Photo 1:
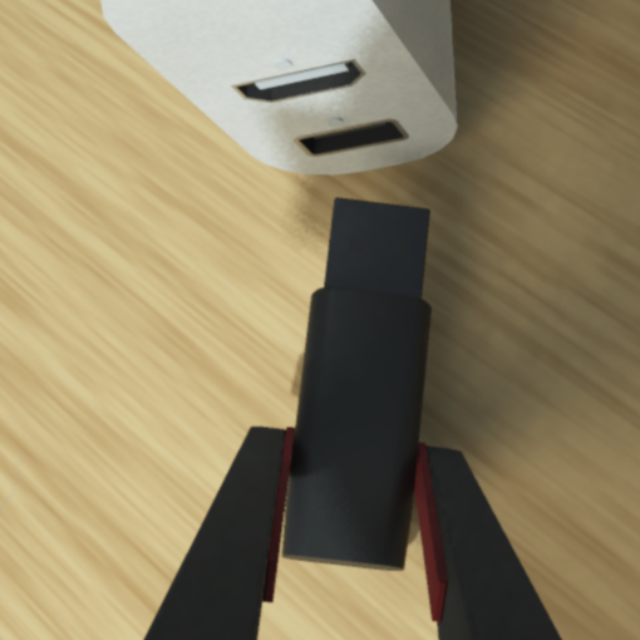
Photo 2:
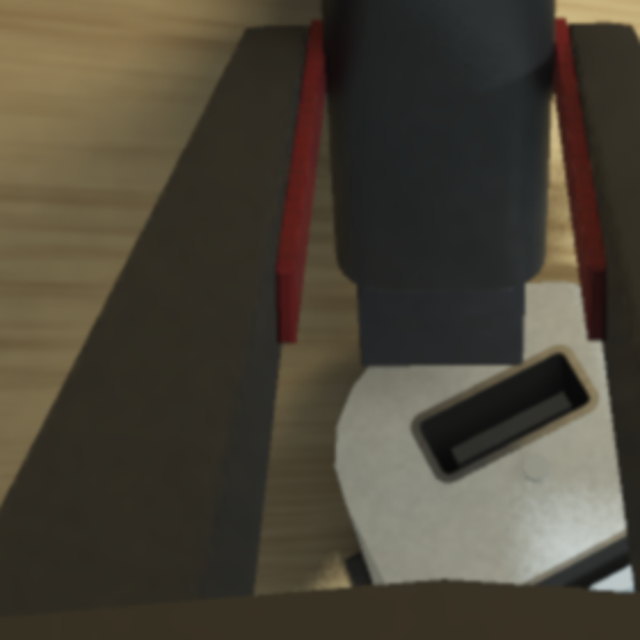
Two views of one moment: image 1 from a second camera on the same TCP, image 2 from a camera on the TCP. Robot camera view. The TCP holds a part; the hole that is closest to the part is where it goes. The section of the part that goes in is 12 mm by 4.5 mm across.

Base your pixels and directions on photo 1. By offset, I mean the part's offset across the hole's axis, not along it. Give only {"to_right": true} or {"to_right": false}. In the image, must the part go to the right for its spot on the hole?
{"to_right": false}
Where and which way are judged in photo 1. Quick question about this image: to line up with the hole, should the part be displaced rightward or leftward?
It should be displaced leftward.
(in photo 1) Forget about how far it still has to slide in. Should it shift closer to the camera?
Yes
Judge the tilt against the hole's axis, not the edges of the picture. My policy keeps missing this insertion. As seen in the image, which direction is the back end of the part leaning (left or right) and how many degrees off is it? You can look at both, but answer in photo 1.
Left, 8 degrees
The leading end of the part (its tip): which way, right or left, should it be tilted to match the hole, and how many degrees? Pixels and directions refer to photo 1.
Left, 8°
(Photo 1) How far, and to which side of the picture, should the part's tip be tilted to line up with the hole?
8° to the left
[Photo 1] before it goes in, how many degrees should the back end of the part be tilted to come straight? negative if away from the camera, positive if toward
+4°
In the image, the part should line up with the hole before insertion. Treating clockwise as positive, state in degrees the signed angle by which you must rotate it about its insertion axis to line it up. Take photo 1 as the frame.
-25°
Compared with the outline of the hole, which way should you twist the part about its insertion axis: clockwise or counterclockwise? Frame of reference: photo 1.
Twist it counterclockwise.
